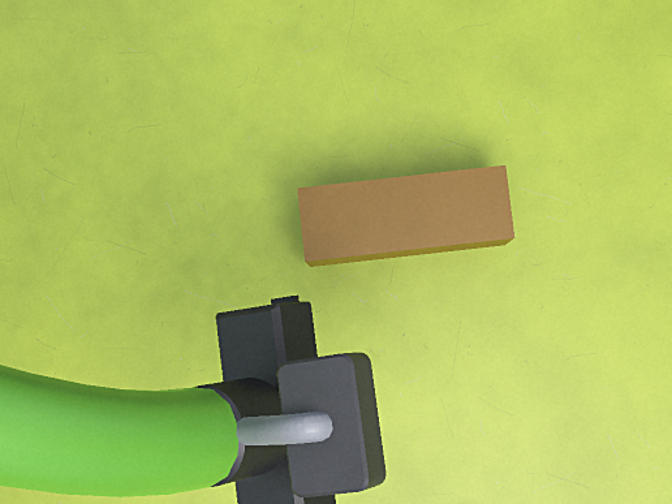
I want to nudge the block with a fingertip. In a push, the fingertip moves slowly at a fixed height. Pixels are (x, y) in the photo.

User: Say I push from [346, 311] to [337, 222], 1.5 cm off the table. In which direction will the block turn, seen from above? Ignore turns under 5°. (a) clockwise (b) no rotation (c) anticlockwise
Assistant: a
